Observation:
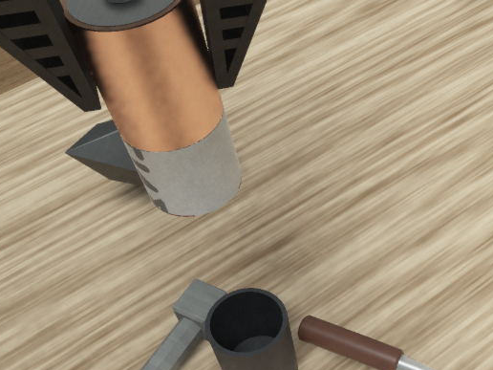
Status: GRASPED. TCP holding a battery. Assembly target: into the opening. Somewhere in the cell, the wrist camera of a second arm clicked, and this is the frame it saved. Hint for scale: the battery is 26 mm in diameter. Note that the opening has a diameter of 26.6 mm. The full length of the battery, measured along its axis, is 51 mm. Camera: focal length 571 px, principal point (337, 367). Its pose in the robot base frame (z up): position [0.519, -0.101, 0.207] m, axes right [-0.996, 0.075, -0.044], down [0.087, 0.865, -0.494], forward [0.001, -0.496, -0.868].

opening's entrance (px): (246, 321)
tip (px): (195, 182)
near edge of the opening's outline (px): (256, 350)
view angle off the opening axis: 36°
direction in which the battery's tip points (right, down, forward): [0.07, 0.49, 0.87]
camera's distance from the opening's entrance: 21.1 cm
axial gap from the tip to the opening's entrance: 60 mm
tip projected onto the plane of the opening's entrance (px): (238, 309)
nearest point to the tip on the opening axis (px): (206, 196)

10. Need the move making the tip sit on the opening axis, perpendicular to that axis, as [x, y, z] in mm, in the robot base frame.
[-3.0, 5.7, 0.0]

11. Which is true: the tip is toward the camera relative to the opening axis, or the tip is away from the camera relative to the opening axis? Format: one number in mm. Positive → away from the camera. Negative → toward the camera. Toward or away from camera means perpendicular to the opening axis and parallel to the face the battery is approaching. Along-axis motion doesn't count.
6

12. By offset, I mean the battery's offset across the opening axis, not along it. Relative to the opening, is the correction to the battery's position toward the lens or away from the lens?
Toward the lens

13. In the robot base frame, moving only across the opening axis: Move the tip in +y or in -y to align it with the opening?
+y
